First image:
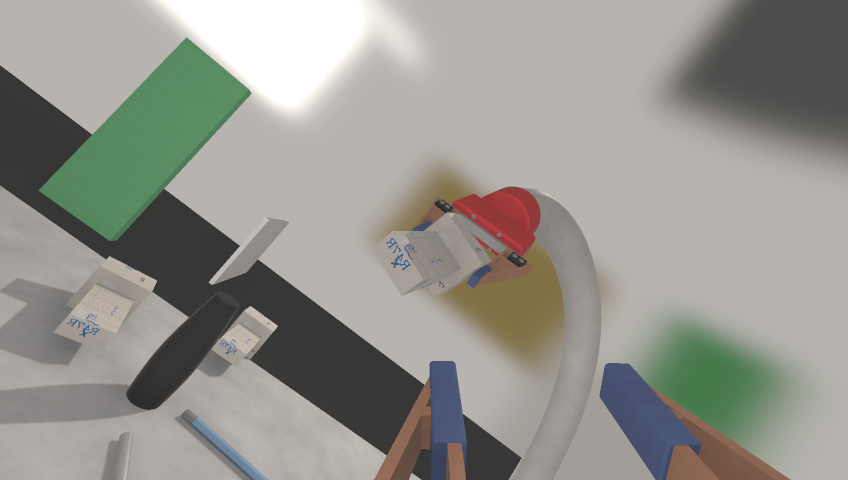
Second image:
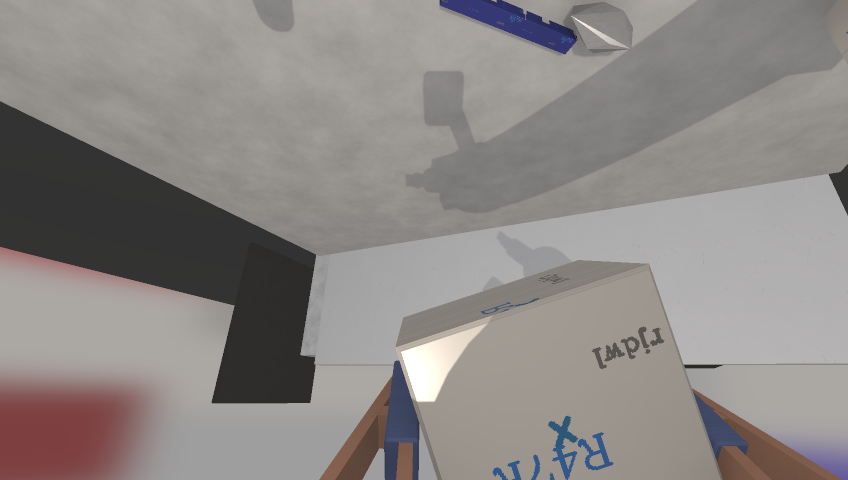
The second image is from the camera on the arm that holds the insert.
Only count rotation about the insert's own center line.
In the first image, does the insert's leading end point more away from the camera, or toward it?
toward

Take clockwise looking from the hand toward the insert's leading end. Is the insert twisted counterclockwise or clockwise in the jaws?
counterclockwise

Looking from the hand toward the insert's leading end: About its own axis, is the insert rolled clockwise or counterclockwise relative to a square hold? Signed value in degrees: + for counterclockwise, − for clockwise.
19

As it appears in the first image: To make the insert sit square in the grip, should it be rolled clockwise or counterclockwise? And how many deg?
counterclockwise, 19°
